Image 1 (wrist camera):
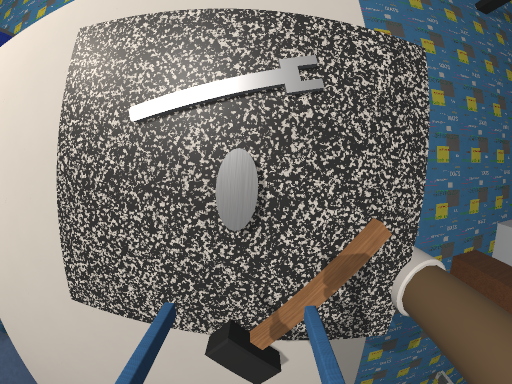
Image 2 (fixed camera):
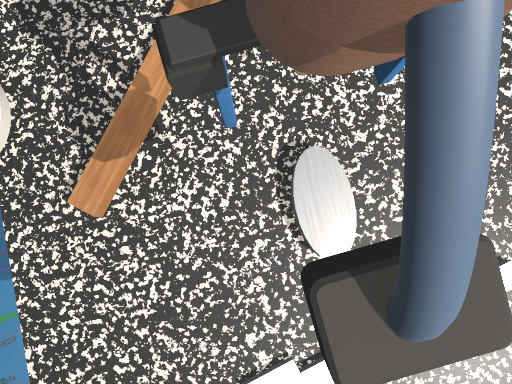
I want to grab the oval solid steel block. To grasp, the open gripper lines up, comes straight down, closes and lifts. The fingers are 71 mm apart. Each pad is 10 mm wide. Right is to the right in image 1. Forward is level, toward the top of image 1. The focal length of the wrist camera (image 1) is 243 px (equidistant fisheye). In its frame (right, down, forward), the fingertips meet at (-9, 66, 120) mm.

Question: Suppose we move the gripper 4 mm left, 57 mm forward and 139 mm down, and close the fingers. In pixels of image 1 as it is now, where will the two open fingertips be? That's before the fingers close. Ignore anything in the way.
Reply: (210, 184) and (278, 184)

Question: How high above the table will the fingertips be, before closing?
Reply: 10 mm

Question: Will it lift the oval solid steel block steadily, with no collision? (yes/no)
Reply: yes

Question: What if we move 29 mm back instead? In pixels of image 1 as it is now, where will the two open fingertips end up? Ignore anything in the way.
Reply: (183, 346) and (299, 349)

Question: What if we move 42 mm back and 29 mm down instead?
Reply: (195, 333) and (292, 335)

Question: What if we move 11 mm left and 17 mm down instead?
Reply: (167, 293) and (281, 297)

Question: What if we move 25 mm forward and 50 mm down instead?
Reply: (193, 240) and (293, 241)
